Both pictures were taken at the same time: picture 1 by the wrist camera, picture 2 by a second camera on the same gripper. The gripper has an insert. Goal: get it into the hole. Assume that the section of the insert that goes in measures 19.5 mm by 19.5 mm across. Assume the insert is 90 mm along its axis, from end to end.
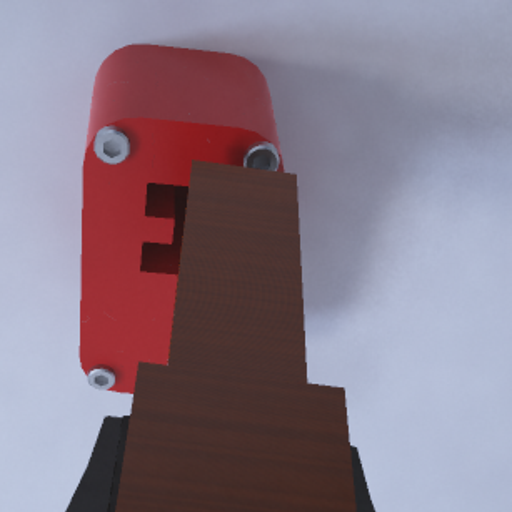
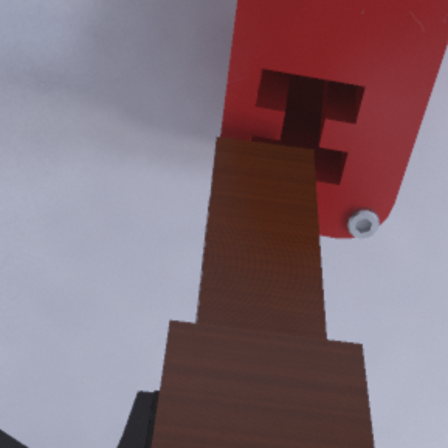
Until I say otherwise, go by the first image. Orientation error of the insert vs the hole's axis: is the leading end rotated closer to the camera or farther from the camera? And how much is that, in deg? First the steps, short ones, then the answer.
If it were straight, the insert would be seen about 31° from end-on
It's seen about 30° from end-on
Its rear end leans 31 - 30 = 1° closer to the camera, so its leading end points farther from the camera
=> Farther, 1°
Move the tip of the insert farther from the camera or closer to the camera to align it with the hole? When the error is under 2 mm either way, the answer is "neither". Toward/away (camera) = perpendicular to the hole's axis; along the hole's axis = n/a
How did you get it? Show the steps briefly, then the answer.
The first image: leading end at (236, 212), hole at (193, 233)
The second image: leading end at (257, 186), hole at (302, 129)
Let g be the gap along the axis, d the offset away from the first image's camera, and s the offset to the right in the first image
s ≈ 8.9 mm
In the first image it looks -3.5 mm out along the axis: 0.53 g + 0.85 d - 0.04 s = -3.5
In the second image it looks 11.4 mm out along the axis: 0.42 g - 0.9 d + 0.1 s = 11.4
Solving: g = 7.3 mm, d = -8.3 mm
=> Farther
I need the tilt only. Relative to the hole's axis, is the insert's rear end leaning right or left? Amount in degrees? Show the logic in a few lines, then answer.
Leading end at (236, 212)
50 mm back along its center line: (229, 383)
If it were straight, that would be at (254, 385)
The difference has a component of 24.9 px left
At about 6.5 px/mm, that's 24.9 / 6.5 = 3.8 mm
Its rear end leans asin(3.8 / 50) = 4° that way, so its leading end points right
=> Left, 4°
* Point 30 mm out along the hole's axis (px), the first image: (196, 323)
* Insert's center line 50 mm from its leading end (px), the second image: (253, 343)
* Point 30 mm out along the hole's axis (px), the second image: (293, 206)
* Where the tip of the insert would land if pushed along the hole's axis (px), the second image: (260, 169)
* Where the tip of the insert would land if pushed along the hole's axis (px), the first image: (234, 193)
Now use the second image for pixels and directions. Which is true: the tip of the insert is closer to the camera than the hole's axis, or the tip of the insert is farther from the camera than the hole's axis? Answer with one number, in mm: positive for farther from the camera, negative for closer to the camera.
9.6
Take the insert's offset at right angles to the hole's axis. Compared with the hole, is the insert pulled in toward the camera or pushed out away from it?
Pushed out
